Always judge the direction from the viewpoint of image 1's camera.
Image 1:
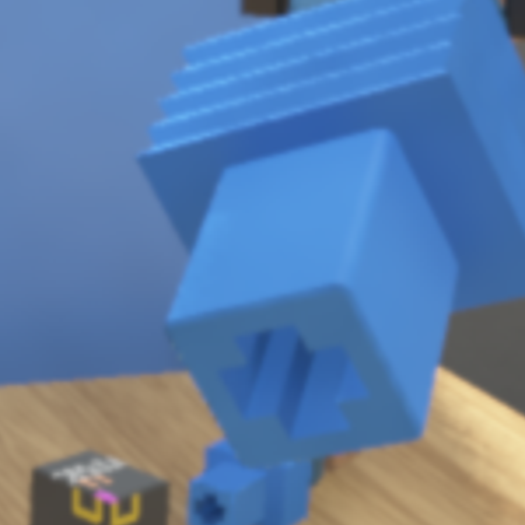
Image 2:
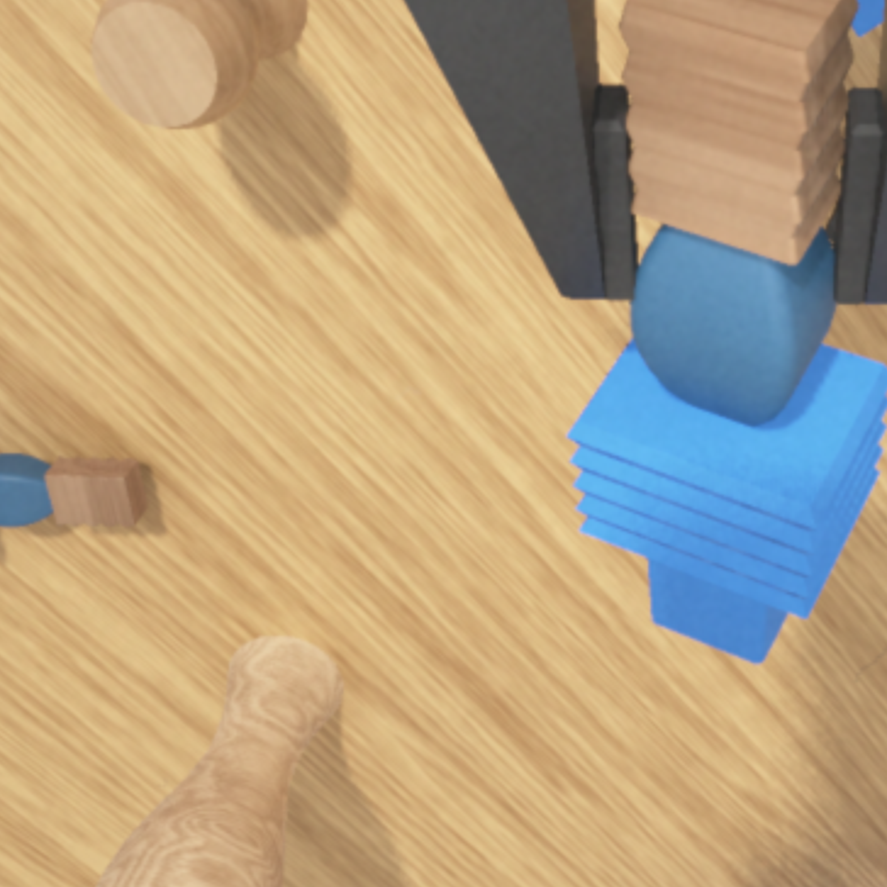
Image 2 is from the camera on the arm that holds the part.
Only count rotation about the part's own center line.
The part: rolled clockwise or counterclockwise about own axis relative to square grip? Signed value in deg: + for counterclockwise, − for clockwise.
24
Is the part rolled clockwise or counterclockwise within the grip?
counterclockwise
